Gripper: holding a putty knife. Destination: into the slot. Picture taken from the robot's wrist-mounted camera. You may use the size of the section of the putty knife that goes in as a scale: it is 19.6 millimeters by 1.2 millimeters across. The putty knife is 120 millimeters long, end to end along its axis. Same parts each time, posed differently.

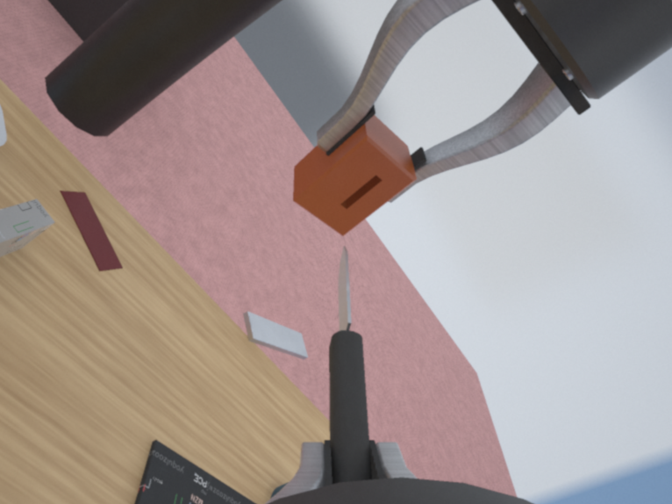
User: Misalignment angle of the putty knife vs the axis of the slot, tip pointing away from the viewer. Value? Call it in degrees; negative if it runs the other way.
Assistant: 0.0
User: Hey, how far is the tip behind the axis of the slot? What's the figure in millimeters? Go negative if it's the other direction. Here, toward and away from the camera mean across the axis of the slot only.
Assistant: 11.6

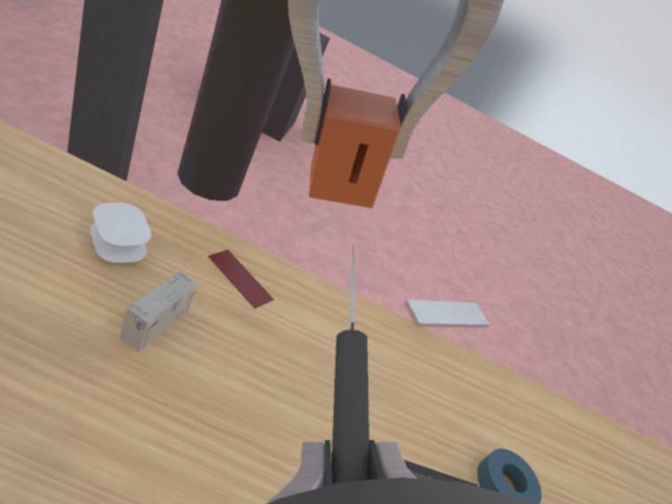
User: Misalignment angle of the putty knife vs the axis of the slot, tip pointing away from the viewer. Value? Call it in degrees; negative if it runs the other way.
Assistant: -0.3
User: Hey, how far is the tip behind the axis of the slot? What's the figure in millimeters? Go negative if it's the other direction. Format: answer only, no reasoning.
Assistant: 17.7

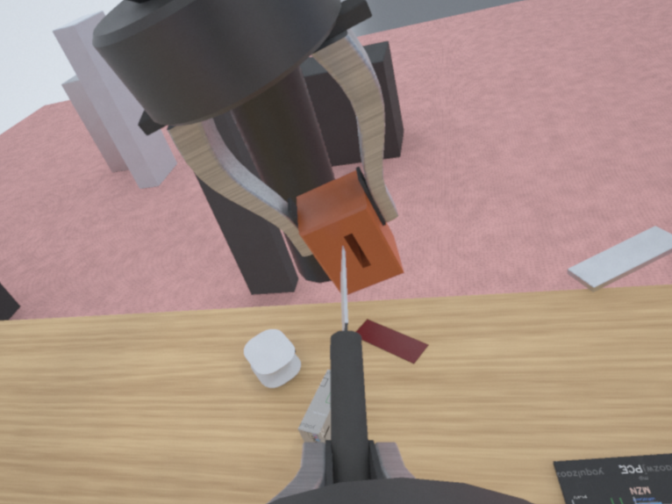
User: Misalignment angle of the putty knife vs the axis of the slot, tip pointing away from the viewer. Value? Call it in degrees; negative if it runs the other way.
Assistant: -1.8
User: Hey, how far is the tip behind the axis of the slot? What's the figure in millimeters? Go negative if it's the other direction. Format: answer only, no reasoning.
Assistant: -8.4
